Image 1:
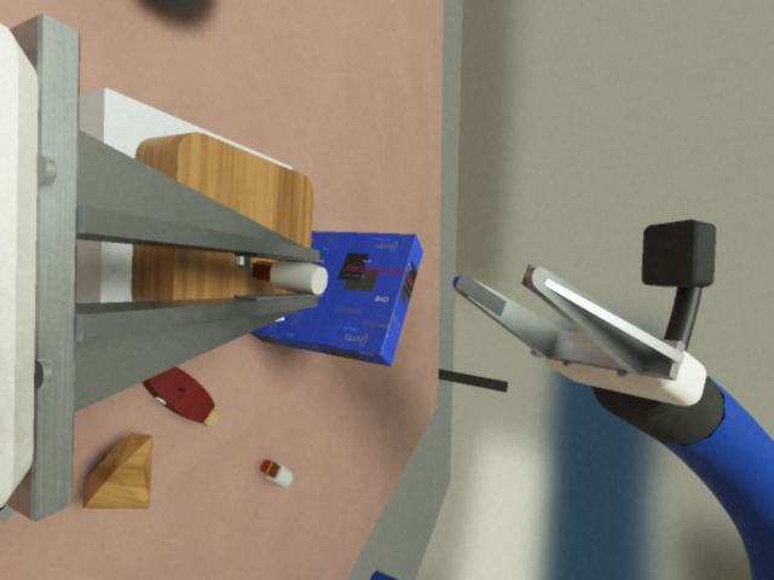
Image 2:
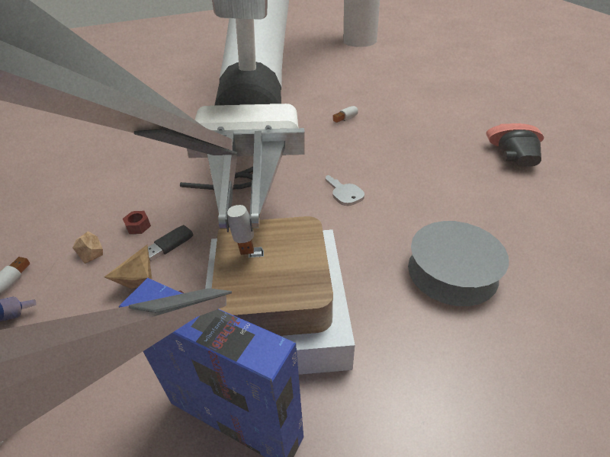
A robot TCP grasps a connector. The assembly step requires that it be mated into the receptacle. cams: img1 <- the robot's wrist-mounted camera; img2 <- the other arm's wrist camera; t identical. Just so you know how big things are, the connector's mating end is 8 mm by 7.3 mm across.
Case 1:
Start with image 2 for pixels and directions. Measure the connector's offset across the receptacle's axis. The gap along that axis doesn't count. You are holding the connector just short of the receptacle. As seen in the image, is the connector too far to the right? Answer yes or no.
No
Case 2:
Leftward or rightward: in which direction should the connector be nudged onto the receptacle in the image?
Rightward
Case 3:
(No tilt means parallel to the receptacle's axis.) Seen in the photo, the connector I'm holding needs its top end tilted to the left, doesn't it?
No
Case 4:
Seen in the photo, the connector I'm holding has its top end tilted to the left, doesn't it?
Yes
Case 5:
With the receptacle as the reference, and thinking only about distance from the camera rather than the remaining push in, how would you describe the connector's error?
Closer to the camera than the target
